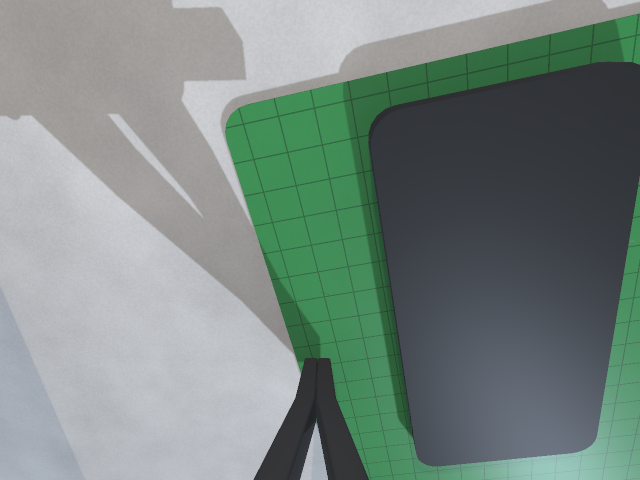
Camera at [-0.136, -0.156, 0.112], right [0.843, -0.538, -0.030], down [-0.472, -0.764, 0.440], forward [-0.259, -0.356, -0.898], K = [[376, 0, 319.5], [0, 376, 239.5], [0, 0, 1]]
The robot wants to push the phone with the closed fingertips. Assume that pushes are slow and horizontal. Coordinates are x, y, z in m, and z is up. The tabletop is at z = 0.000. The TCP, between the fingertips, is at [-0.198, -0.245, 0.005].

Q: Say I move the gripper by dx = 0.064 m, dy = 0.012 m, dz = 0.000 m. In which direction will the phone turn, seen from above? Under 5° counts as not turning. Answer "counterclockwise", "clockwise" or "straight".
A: clockwise
